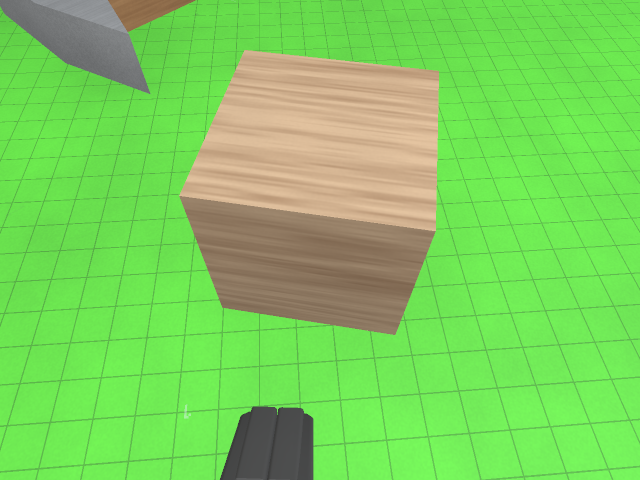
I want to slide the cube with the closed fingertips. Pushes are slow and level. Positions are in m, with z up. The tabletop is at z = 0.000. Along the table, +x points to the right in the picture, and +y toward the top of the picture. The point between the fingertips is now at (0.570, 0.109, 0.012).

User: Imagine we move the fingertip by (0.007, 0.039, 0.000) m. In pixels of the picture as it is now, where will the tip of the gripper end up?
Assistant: (308, 280)

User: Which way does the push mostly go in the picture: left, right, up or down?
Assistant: up

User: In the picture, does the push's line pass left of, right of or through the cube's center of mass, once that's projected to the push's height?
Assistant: Through it

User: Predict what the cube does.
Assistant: It slides along with almost no turn.

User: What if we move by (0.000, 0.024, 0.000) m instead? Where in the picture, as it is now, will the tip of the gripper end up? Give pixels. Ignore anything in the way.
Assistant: (282, 327)

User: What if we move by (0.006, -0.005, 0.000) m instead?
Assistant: (300, 440)

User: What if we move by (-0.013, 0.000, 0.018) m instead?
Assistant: (213, 398)

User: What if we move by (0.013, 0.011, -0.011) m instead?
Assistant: (329, 385)
